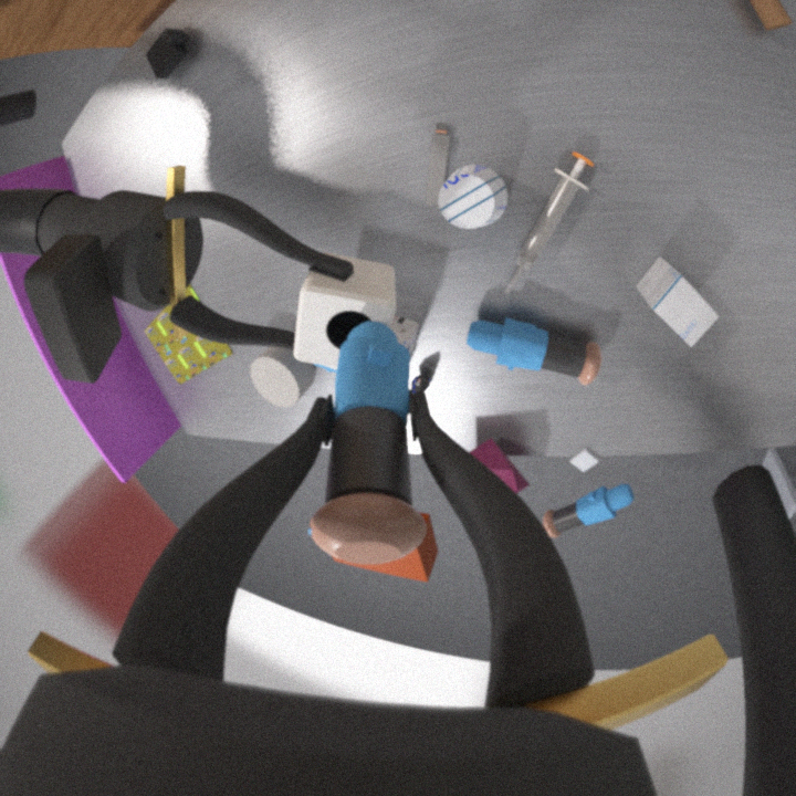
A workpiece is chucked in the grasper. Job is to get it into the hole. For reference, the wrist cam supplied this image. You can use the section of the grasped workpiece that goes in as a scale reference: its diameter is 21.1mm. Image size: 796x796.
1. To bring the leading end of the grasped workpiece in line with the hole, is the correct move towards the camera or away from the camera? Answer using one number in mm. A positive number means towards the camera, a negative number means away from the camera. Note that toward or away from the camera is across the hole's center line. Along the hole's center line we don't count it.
1

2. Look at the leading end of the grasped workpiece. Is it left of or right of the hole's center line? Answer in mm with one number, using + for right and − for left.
9

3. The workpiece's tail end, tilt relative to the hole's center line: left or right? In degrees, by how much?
right, 1°

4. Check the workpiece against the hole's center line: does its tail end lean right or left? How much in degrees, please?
right, 1°
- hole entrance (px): (350, 332)
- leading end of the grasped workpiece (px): (372, 336)
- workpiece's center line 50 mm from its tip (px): (370, 425)
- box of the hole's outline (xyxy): [325, 310, 376, 352]
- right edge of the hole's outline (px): (375, 334)
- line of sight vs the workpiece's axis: 35°
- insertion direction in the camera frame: [-0.01, -0.67, 0.74]
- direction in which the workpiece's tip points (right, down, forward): [-0.02, -0.68, 0.74]

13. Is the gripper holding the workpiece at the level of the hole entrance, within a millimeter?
yes
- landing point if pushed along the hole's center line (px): (372, 335)
